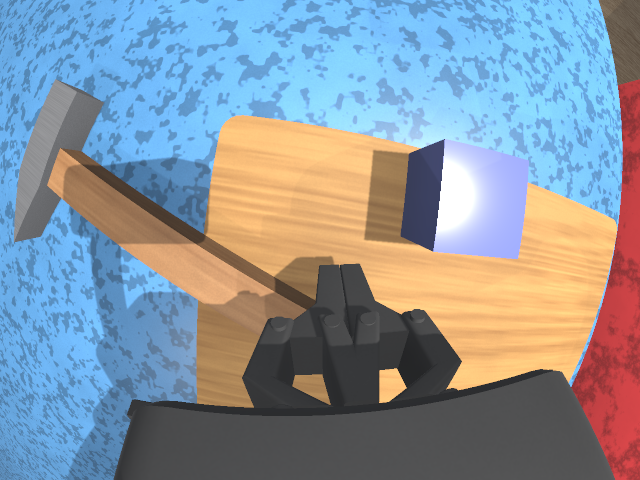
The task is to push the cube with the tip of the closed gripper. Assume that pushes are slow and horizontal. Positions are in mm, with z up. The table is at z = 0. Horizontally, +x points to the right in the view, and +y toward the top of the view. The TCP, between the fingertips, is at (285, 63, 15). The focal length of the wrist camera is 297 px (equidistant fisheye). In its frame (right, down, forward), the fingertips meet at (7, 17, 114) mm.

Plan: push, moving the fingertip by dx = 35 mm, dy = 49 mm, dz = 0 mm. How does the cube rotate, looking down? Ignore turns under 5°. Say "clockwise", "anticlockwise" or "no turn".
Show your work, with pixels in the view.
The push goes from (339, 284) to (427, 159).
In the view, it goes mostly up.
The center of mass is at (461, 201).
The push's line passes left of the center of mass.
Pushing up, left of the center of mass, turns it clockwise.
Answer: clockwise
